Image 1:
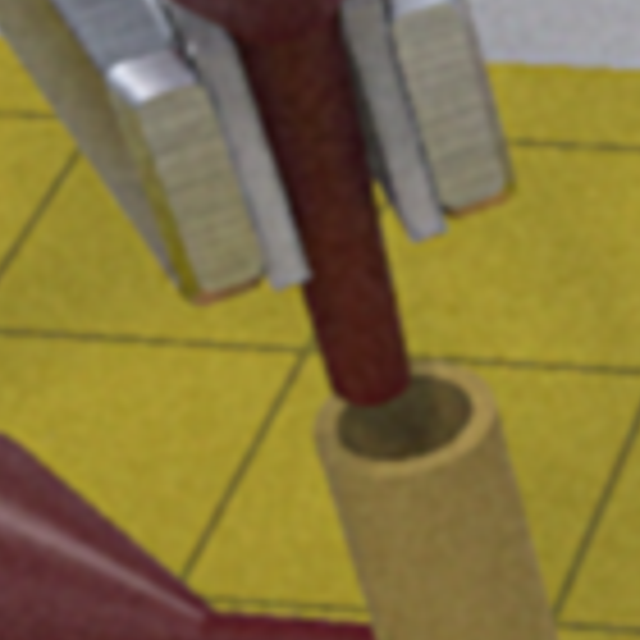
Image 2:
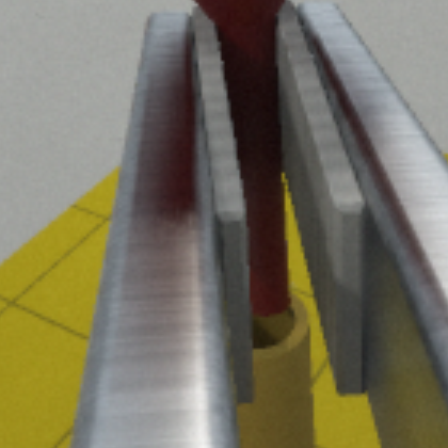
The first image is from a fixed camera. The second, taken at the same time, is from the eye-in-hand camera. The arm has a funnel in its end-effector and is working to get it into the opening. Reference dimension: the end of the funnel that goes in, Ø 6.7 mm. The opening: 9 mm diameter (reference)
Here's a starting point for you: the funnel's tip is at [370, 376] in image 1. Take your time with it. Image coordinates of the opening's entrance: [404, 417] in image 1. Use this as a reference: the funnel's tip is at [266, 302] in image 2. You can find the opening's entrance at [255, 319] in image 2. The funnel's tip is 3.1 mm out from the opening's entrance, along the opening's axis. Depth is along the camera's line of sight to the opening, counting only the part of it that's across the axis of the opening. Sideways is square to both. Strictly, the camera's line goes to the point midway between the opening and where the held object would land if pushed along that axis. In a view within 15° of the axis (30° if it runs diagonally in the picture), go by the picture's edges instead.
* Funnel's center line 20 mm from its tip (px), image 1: [314, 153]
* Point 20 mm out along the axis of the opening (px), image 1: [331, 166]
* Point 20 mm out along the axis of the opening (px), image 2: [245, 161]
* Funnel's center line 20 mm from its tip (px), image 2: [251, 126]
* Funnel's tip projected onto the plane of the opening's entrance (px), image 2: [267, 326]
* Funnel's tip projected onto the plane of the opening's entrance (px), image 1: [381, 413]
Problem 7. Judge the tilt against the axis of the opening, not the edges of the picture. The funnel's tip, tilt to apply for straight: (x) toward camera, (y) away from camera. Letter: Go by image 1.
x
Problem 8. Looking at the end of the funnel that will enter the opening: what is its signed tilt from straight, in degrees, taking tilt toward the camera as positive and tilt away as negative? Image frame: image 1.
-10°
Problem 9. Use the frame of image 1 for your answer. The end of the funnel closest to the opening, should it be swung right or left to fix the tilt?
It should be swung right.
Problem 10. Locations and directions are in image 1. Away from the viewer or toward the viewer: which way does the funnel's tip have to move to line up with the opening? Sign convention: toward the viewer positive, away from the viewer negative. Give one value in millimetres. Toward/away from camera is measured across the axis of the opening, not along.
1.1
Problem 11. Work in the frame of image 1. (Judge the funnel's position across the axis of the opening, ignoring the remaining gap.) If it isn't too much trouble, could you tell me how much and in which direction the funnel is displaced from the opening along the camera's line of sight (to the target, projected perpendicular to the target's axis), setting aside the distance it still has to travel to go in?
1.1 mm away from the camera
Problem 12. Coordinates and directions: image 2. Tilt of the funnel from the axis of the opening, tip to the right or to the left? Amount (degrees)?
1° right
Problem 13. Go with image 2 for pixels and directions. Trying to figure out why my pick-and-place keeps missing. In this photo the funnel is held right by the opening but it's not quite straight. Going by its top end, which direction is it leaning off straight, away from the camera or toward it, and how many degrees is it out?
Away from the camera, 10°
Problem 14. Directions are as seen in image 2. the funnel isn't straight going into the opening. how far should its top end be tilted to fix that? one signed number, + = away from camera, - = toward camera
-10°
